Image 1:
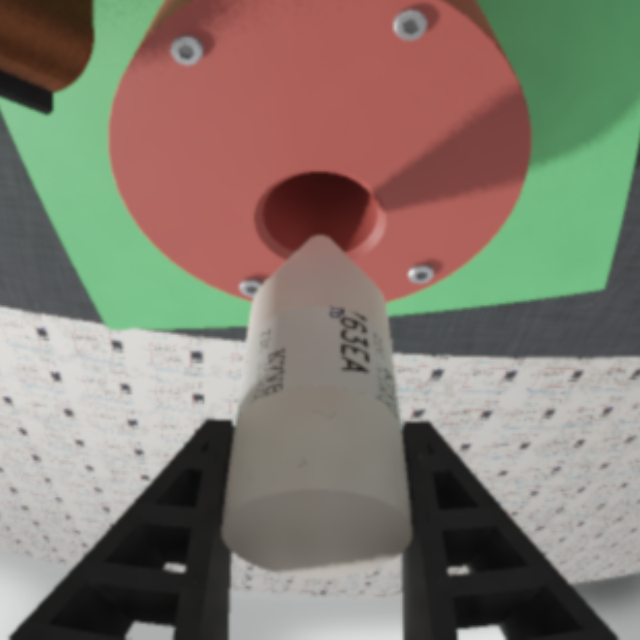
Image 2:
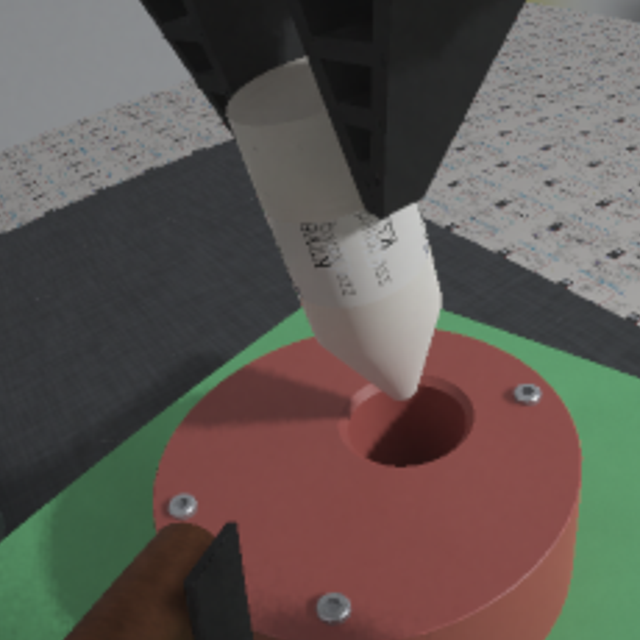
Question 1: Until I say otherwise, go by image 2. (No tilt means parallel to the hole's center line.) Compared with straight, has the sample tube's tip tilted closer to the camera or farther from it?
Farther from the camera.
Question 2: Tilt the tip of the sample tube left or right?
Left
